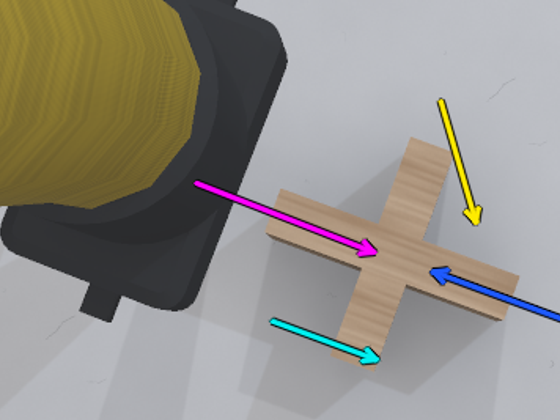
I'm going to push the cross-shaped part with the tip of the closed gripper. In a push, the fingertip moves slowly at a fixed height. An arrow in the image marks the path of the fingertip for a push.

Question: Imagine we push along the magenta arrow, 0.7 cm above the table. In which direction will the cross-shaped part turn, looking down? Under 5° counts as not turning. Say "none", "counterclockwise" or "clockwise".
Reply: none
